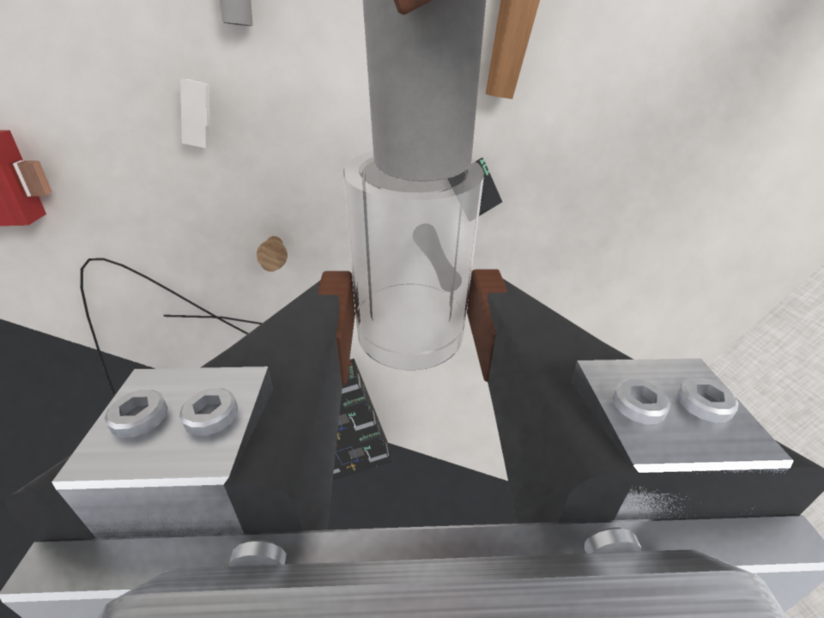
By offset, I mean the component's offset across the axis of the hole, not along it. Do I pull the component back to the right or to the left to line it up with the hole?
left
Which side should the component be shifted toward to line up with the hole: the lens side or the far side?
the far side
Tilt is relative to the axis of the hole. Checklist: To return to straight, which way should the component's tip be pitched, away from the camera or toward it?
The tip should be pitched 4° toward the camera.
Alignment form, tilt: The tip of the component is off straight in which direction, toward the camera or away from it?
The tip is off straight by 4° away from the camera.
